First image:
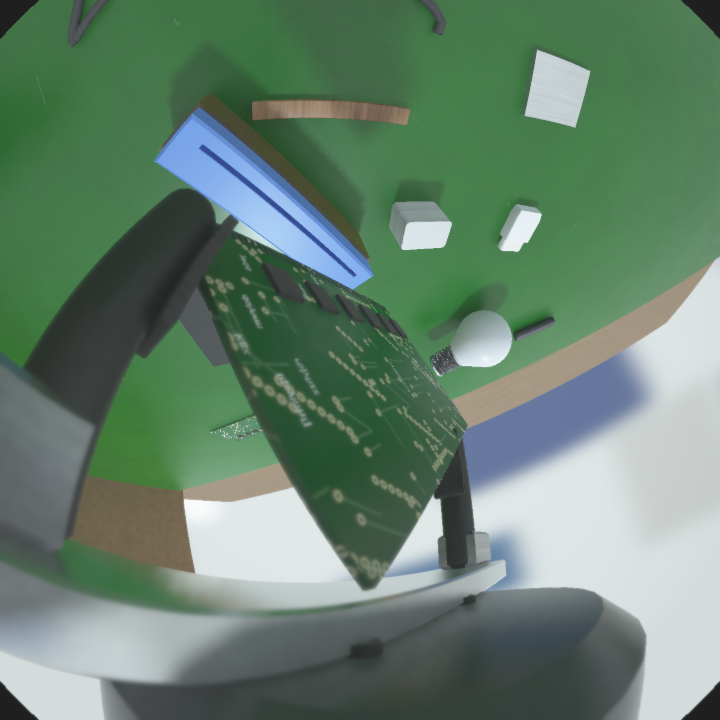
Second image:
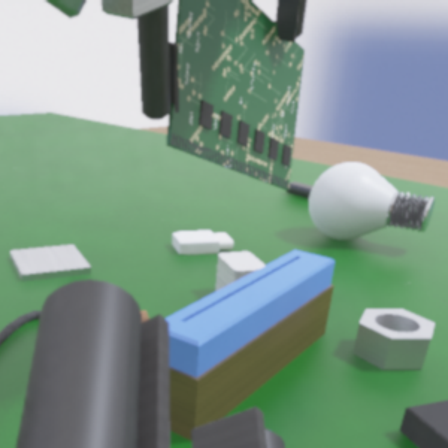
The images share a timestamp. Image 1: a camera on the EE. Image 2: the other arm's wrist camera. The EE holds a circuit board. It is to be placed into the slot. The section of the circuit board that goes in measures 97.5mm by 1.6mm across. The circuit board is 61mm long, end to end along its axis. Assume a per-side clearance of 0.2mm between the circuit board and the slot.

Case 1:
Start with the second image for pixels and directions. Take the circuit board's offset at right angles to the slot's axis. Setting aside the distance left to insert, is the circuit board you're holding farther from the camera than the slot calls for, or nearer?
Farther

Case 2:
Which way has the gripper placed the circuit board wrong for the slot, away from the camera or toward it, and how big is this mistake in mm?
Away from the camera, 2 mm.

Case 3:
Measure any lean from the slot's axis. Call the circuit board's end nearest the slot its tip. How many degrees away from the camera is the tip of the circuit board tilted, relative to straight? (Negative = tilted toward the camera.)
-19.8°

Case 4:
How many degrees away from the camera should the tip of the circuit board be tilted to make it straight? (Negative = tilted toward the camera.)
19.8°

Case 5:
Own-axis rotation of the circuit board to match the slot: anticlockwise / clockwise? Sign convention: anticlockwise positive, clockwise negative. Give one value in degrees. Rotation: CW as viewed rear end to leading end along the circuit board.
-1.3

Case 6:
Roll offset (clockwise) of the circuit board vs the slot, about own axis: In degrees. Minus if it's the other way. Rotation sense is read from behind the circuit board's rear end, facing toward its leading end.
-1.3

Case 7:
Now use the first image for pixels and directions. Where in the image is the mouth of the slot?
[291, 219]

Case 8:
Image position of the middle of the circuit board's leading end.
[324, 277]

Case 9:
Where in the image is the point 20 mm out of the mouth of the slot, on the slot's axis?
[296, 247]

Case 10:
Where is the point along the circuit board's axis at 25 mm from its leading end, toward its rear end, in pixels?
[370, 344]

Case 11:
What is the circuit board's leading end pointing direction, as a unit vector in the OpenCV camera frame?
[-0.53, -0.80, 0.28]

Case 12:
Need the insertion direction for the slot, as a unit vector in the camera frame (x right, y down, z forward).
[-0.25, -0.84, 0.48]

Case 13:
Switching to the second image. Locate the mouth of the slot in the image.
[248, 284]

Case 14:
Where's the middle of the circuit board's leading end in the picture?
[238, 171]

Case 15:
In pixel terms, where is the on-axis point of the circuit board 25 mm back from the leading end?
[244, 105]

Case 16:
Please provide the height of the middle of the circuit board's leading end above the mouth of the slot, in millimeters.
46 mm

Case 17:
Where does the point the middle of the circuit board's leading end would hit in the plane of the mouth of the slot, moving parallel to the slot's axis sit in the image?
[228, 280]

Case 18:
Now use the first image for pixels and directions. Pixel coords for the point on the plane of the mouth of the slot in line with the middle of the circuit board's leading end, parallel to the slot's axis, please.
[304, 202]
